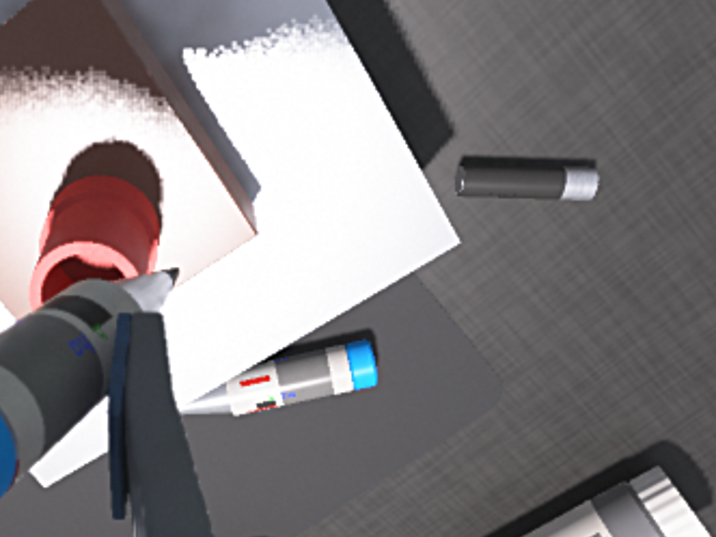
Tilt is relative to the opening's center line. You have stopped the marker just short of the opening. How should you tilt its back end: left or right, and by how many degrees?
Right, 19°
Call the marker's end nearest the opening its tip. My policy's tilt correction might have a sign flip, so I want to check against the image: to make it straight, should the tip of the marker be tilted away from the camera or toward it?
The tip should be tilted toward the camera.
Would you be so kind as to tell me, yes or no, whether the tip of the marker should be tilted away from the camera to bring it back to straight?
No
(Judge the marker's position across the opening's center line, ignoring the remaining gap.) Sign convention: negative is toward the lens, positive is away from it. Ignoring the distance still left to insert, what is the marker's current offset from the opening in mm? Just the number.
-17.4
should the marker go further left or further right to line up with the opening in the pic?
further left
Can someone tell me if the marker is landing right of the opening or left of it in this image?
It's landing right of it.
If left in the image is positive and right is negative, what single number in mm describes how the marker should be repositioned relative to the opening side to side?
+17.9 mm
